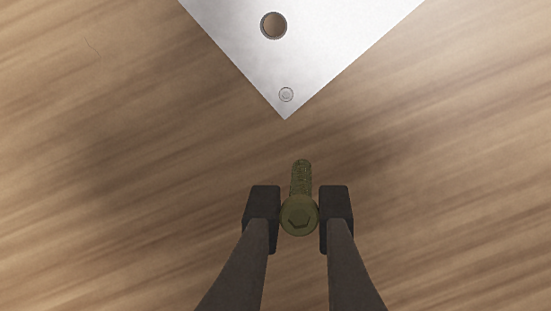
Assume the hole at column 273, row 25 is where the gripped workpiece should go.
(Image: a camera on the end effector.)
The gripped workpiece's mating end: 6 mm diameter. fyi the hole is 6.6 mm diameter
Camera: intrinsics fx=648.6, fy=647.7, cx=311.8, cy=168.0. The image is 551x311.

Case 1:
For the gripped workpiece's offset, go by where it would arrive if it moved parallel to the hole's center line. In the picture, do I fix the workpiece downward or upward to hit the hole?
Fix it upward in the picture.
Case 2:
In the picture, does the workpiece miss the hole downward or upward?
It misses downward in the picture.
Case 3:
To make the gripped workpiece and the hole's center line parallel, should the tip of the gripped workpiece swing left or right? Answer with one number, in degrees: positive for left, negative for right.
-1
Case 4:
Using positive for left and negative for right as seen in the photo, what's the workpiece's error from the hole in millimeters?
-8.0 mm
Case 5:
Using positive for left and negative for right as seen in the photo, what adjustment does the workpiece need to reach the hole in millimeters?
+8.0 mm
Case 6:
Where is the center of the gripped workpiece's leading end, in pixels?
(302, 168)
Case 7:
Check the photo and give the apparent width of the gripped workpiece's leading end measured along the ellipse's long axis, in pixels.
19
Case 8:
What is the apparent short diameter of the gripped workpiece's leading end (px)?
19
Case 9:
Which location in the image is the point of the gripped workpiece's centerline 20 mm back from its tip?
(300, 188)
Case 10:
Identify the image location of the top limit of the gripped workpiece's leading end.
(301, 158)
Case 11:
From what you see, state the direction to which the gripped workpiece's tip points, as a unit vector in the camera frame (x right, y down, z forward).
[0.00, -0.27, 0.96]
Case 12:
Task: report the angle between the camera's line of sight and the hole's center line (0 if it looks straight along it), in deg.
5
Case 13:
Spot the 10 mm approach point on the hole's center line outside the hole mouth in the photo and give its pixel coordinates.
(270, 27)
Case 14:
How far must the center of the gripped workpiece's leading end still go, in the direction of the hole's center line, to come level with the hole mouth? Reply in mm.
Hard to tell when looking along the axis: probably 0 to 12 mm. A side view would help.
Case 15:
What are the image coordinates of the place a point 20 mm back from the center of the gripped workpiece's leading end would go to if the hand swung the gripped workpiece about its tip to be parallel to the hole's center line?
(299, 188)
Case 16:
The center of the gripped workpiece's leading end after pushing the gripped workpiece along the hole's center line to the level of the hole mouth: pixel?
(302, 164)
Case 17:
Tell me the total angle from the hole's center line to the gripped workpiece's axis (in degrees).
1
